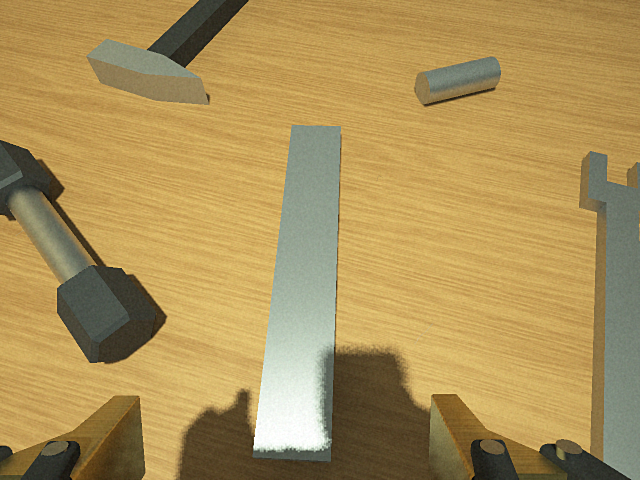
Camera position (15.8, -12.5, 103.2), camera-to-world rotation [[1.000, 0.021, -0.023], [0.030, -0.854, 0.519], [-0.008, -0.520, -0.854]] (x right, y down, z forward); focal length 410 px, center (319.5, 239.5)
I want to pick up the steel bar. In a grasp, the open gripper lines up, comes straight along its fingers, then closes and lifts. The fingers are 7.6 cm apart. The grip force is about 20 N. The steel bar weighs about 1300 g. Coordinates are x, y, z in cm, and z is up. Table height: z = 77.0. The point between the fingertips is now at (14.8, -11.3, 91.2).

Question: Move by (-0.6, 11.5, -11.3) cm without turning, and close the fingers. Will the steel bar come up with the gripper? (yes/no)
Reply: no

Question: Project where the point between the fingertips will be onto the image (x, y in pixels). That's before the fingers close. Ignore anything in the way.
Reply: (302, 258)

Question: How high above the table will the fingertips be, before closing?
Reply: 3.0 cm

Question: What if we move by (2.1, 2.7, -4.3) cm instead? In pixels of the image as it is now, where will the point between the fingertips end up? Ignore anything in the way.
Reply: (354, 372)

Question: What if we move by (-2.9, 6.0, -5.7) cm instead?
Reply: (243, 303)

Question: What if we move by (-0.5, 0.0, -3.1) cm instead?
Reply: (278, 445)
